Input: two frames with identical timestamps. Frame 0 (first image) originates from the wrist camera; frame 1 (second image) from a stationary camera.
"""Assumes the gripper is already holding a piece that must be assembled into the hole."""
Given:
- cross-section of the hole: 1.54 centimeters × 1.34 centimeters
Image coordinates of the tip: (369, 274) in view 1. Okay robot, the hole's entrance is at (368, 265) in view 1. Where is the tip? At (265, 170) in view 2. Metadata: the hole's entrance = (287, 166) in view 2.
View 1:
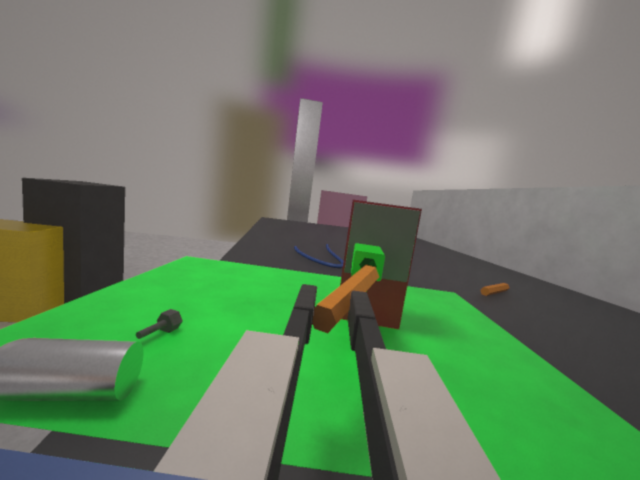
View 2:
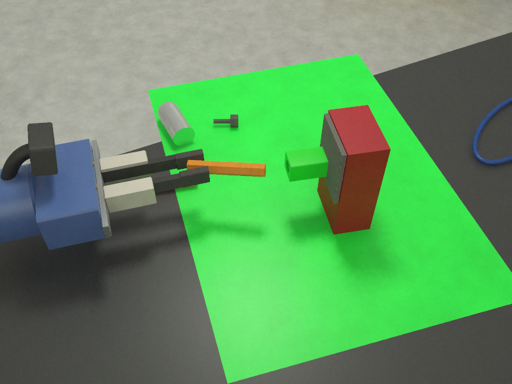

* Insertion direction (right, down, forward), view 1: [0.12, -0.14, 0.98]
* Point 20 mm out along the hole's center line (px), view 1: (369, 271)
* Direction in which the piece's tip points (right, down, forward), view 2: [0.99, 0.06, -0.11]
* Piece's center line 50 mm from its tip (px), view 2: (219, 168)
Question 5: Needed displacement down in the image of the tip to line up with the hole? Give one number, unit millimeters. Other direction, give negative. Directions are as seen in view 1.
-1
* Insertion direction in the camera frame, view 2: [0.98, -0.14, 0.14]
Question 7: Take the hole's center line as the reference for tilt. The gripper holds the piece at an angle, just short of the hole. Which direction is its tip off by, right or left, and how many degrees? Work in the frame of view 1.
Right, 18.5 degrees
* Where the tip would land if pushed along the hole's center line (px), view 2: (287, 167)
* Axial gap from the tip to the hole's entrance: 25 mm
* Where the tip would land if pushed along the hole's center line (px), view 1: (367, 266)
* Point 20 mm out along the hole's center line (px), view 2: (269, 169)
